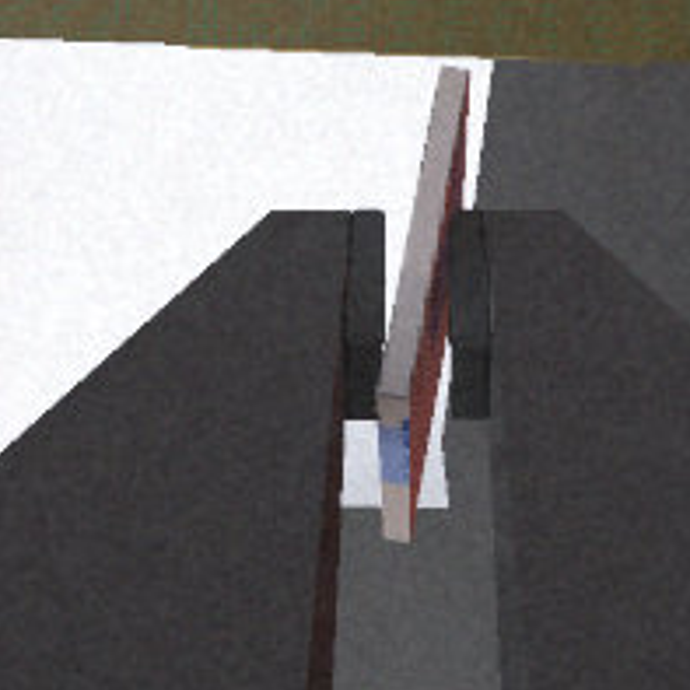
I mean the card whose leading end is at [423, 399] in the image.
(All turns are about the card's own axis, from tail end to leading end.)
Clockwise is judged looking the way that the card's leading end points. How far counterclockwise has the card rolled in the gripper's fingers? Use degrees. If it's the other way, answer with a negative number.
-10
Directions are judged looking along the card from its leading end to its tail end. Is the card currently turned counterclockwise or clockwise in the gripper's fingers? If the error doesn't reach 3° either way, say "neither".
Counterclockwise
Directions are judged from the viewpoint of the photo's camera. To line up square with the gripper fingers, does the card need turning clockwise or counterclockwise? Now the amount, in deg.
10° counterclockwise
